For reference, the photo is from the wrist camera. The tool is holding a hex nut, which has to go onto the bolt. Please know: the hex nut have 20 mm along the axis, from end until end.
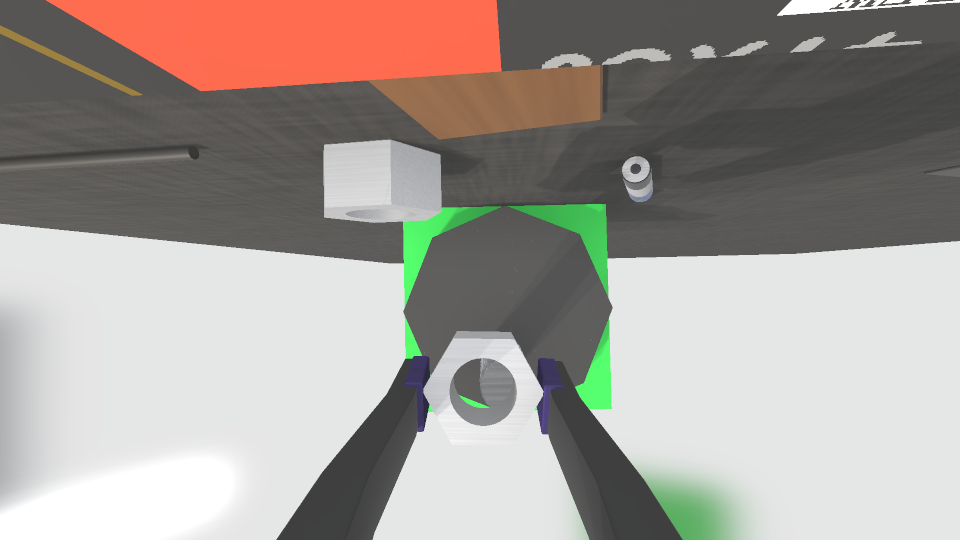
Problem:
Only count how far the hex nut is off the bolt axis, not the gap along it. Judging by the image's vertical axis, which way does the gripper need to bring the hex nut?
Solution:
Down

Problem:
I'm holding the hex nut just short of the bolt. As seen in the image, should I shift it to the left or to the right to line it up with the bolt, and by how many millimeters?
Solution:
To the right, 10.3 mm

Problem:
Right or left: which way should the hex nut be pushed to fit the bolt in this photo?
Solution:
It should be pushed to the right.
